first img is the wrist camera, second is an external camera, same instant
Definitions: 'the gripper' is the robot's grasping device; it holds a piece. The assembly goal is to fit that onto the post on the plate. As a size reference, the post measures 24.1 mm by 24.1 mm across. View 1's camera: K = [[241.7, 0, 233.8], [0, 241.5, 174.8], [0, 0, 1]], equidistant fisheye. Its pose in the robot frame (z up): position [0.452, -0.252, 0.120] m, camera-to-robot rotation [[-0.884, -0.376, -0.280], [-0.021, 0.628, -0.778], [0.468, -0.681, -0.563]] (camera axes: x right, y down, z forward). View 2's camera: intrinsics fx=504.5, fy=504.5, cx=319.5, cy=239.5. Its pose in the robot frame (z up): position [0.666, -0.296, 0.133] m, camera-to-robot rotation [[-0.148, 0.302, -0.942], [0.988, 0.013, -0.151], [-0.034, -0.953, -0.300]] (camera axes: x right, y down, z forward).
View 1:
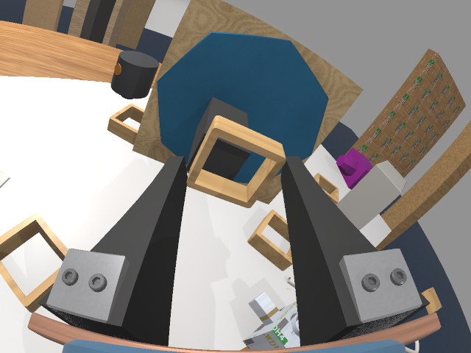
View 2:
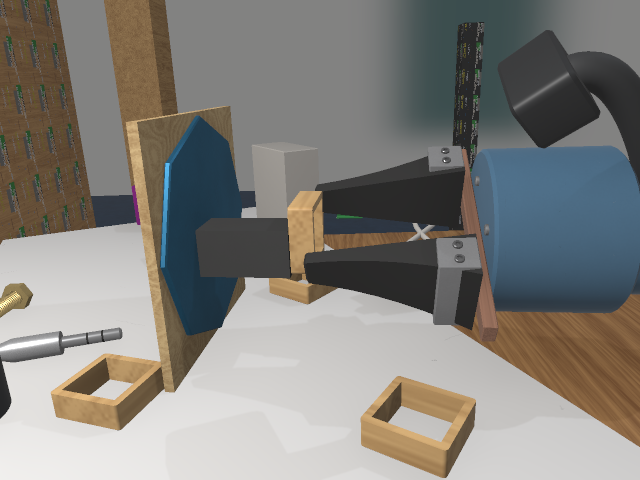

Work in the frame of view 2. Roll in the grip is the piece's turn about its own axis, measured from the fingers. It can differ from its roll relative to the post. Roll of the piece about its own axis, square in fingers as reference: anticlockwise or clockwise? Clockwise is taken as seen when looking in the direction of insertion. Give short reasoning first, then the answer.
Across its leading end, its midline runs from (293, 198) to (297, 261)
Square in the fingers, that would run from (291, 206) to (300, 253)
So it's rolled about 26° clockwise
=> Clockwise
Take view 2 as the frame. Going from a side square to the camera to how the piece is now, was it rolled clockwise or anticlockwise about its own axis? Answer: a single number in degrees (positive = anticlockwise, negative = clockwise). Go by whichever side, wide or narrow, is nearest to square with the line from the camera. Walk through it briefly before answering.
Across its leading end, its midline runs from (293, 198) to (297, 261)
Square to the camera, that would run from (296, 197) to (295, 264)
So it's rolled about 19° anticlockwise
=> +19
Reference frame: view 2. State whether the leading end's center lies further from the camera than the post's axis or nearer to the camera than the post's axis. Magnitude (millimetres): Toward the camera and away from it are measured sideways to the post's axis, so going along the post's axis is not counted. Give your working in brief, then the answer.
View 2: leading end at (295, 231), post at (293, 247)
View 1: leading end at (234, 157), post at (217, 162)
Let g be the gap along the axis, d the offset away from view 2's camera, and s the offset downward in view 2
s ≈ -8.2 mm
In view 2 it looks 1.1 mm out along the axis: 0.98 g + 0.19 d = 1.1
In view 1 it looks 8.1 mm across the axis (right is positive): 0.79 d - 0.62 s = 8.1
Solving: g = 0.4 mm, d = 3.8 mm
=> Further, 3.8 mm
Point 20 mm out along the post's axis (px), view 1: (214, 190)
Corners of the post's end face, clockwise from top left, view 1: (204, 133), (250, 153), (227, 187), (185, 170)
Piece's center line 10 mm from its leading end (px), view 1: (234, 170)
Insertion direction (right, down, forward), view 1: [0.00, -0.64, 0.77]
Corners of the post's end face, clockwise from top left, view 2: (296, 217), (298, 261), (290, 278), (287, 231)
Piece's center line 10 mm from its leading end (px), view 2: (315, 231)
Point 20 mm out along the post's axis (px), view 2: (332, 247)
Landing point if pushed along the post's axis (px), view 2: (294, 231)
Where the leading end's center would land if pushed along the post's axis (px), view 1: (234, 157)
